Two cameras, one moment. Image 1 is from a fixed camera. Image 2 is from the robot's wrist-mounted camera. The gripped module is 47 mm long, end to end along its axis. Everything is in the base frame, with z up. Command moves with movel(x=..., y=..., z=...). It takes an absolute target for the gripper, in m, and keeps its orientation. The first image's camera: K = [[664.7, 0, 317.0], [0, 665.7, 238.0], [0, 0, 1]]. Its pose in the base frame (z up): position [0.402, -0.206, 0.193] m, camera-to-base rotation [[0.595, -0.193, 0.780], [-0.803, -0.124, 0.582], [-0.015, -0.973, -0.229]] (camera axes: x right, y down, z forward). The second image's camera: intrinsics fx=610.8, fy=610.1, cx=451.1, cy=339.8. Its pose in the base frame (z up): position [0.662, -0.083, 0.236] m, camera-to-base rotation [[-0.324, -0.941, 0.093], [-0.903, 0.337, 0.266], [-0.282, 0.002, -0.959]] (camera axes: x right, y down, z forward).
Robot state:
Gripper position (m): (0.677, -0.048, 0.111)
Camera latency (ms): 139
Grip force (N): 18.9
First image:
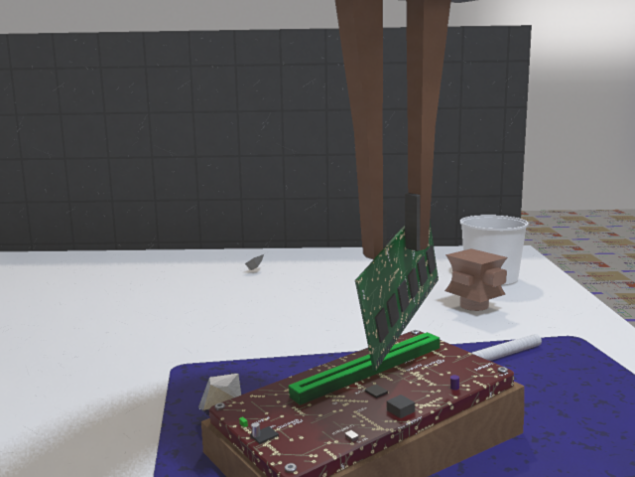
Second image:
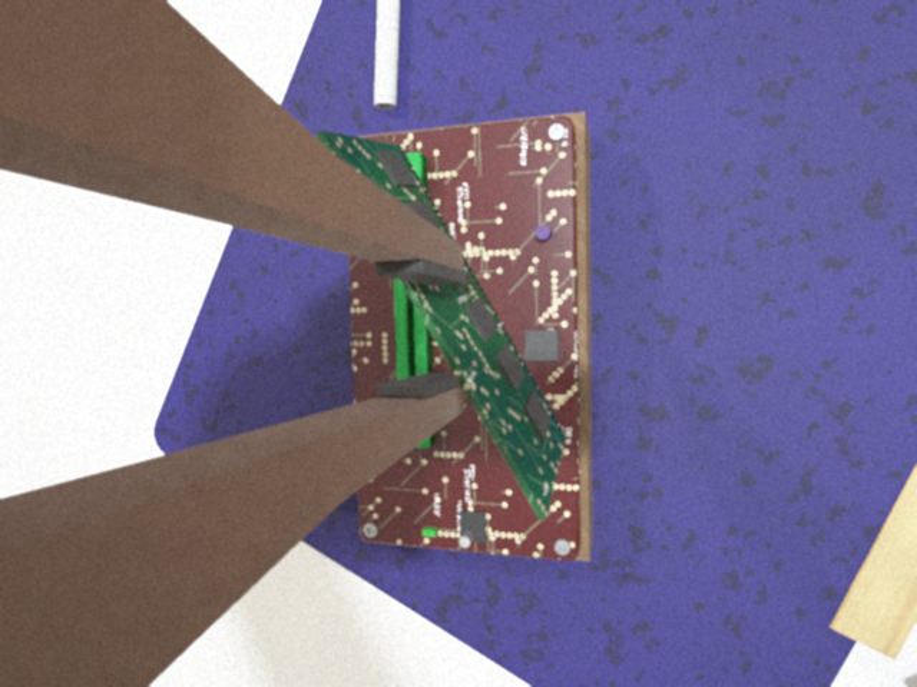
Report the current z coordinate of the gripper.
0.111
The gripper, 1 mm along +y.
movel(x=0.677, y=-0.047, z=0.111)
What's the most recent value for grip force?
18.9 N
